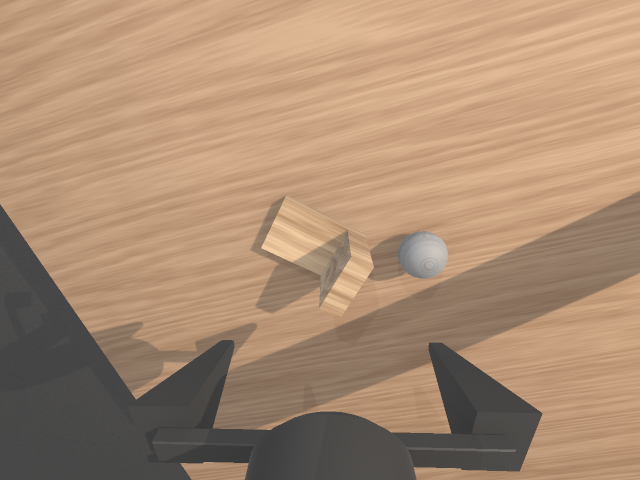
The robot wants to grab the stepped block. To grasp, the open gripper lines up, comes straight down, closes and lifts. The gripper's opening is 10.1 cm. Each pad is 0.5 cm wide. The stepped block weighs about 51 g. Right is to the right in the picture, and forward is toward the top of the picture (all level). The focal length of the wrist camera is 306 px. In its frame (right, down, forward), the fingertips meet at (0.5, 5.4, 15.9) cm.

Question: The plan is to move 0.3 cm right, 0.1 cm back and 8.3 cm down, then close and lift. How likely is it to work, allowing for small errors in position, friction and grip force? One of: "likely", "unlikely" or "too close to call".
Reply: likely

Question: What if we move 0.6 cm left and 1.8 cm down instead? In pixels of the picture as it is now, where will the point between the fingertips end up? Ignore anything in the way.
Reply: (319, 321)

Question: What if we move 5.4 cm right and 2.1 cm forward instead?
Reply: (440, 313)
